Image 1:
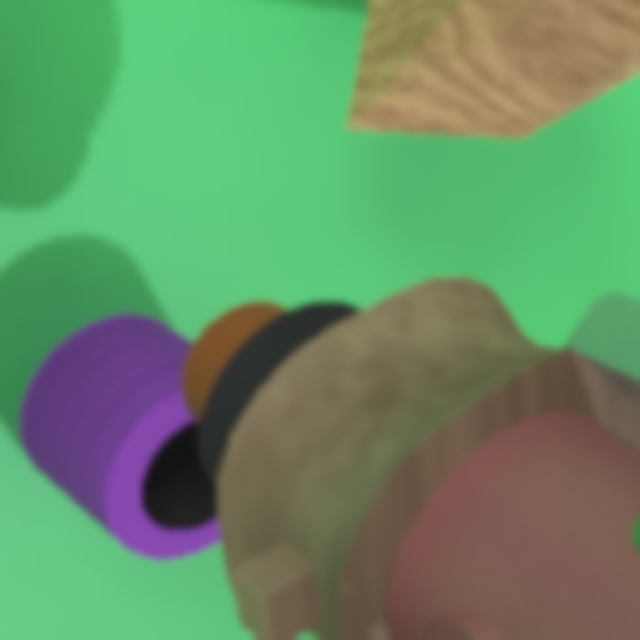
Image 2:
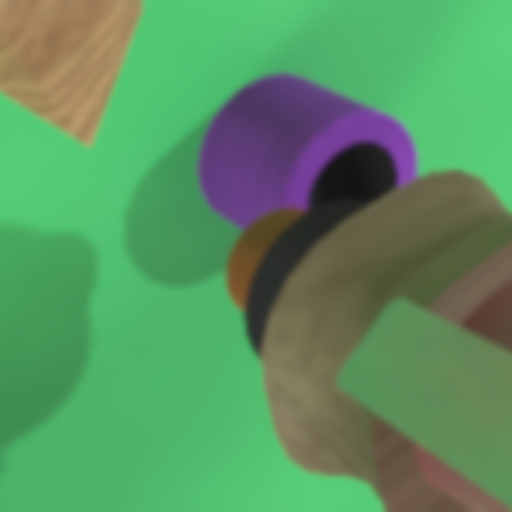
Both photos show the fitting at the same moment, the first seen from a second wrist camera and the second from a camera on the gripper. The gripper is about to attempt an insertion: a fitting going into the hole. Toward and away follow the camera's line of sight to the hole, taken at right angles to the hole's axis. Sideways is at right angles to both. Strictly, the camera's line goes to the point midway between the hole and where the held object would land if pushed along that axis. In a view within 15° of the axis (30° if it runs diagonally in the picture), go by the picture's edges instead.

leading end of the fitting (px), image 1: (238, 362)
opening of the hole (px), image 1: (199, 473)
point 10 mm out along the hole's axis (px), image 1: (270, 526)
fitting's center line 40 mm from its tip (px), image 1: (601, 603)
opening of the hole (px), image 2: (353, 194)
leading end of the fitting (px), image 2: (273, 260)
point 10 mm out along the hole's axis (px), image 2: (417, 226)
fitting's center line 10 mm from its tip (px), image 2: (341, 297)
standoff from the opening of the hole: 5.5 mm
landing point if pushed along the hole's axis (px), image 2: (239, 239)
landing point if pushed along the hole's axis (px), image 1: (199, 336)
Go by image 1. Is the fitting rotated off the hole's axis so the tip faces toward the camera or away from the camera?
toward
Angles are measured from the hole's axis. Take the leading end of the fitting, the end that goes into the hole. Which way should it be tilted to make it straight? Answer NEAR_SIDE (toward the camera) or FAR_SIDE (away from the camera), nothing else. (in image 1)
FAR_SIDE
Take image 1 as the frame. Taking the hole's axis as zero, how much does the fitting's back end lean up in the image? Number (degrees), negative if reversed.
-1
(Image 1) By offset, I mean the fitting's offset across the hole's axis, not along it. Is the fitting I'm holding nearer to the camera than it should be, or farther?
It's nearer than it should be.
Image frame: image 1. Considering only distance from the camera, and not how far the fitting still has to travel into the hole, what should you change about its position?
Move it farther from the camera
